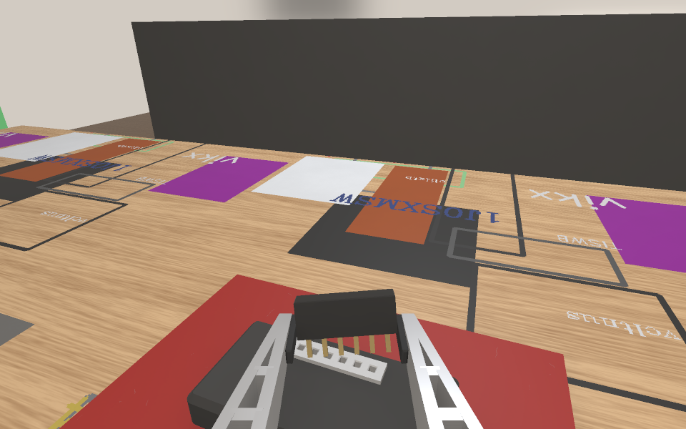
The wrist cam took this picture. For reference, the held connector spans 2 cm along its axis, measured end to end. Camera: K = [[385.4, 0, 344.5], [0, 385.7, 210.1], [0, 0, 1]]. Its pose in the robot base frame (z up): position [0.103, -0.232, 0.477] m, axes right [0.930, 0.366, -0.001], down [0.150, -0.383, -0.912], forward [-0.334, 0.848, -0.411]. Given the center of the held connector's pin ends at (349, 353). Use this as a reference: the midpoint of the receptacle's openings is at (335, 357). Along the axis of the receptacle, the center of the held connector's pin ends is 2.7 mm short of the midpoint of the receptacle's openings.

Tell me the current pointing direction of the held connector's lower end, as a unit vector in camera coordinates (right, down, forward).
[0.08, 0.98, 0.16]
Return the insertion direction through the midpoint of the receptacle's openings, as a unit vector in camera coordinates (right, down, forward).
[0.00, 0.91, 0.41]
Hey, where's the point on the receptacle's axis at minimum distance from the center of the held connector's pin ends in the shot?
(335, 351)
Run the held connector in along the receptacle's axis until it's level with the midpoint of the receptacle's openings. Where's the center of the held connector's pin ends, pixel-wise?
(349, 359)
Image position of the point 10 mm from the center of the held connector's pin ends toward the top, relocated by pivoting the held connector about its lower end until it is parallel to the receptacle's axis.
(349, 329)
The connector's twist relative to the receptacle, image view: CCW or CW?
CCW
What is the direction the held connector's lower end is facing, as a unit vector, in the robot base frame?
[0.17, -0.21, -0.96]
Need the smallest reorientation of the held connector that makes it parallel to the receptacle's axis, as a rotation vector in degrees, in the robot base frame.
[12, 10, 0]
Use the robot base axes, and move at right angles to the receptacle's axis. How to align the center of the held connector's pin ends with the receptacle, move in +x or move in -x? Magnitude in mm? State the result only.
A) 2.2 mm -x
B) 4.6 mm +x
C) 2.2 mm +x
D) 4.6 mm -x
D
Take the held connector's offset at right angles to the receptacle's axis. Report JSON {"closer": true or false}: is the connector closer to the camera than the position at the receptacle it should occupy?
{"closer": true}
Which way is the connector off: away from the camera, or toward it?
toward
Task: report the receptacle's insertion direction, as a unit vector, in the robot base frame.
[0.00, 0.00, -1.00]
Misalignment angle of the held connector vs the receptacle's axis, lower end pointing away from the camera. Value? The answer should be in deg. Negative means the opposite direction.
-15
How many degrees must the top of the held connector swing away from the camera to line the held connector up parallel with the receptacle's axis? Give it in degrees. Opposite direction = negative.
-15
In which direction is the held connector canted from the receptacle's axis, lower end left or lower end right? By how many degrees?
5° right
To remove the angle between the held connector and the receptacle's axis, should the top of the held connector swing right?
yes
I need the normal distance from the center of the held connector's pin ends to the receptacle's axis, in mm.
4.6
